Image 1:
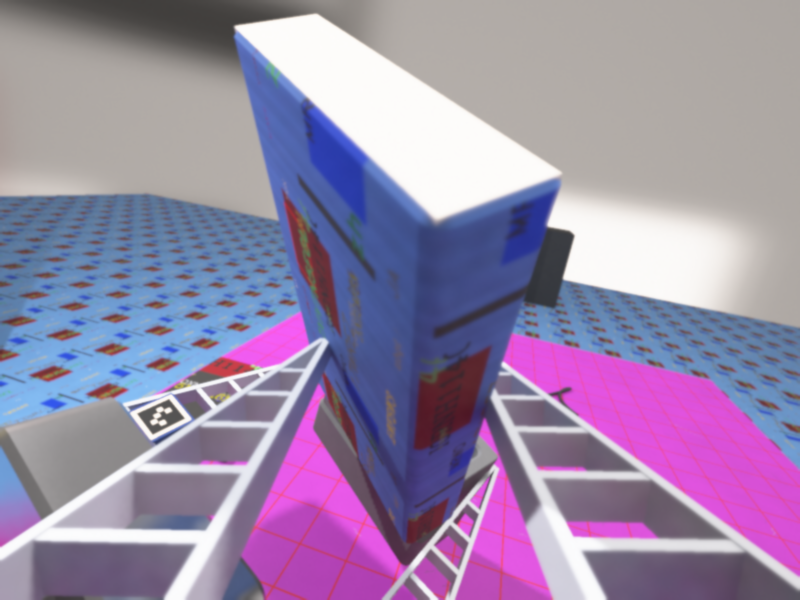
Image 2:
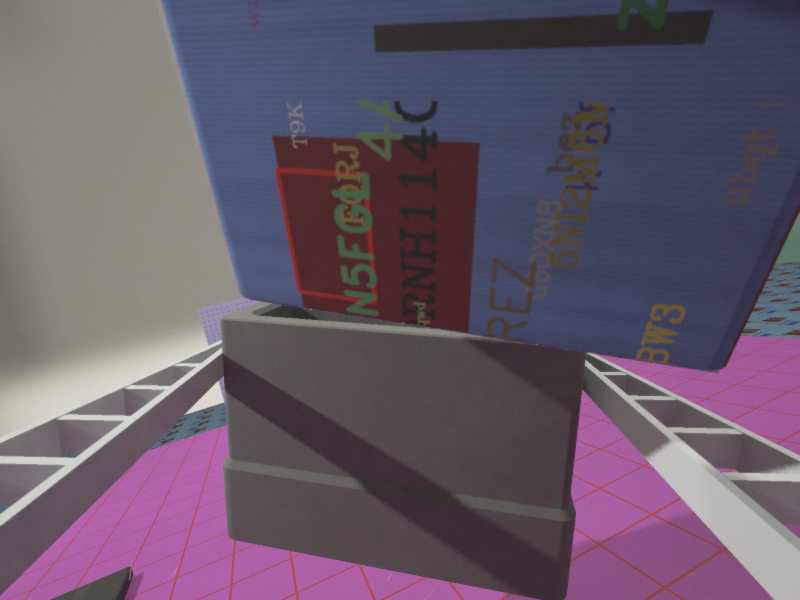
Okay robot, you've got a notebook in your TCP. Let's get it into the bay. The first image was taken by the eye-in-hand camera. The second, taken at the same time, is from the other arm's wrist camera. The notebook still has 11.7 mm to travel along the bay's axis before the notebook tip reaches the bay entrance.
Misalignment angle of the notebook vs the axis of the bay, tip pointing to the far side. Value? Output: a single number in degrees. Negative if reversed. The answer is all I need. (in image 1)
18

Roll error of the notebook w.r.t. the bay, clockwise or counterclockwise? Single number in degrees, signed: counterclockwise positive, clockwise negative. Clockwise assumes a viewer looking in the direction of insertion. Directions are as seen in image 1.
-6

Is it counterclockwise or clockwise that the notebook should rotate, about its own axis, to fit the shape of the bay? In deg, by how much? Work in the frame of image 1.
counterclockwise, 6°

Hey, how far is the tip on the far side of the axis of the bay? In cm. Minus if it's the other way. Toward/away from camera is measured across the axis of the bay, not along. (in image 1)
-3.85

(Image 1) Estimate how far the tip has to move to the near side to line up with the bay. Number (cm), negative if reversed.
-3.85

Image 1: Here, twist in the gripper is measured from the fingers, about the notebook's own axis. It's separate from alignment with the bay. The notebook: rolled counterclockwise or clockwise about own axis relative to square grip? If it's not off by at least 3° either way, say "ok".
counterclockwise

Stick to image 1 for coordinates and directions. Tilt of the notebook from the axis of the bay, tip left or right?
right

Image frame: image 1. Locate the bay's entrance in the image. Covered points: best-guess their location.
[412, 398]

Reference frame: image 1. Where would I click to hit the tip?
[378, 438]

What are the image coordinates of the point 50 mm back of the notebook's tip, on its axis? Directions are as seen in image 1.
[373, 359]

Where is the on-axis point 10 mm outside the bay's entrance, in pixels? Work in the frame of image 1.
[419, 383]

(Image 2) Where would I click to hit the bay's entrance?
[401, 315]

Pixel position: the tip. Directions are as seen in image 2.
[456, 300]

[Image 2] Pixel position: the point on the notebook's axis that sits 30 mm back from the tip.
[464, 93]

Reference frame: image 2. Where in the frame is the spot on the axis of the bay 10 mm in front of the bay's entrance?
[401, 275]

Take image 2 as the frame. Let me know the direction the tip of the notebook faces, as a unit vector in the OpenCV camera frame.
[0.04, 0.85, 0.53]

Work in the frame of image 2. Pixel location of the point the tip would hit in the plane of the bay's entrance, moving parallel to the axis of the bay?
[453, 369]

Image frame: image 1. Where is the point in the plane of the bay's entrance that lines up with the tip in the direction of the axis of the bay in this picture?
[370, 458]

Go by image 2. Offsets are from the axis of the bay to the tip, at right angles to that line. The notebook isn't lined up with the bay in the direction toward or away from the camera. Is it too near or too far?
Too near

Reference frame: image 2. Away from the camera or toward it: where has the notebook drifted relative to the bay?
Toward it
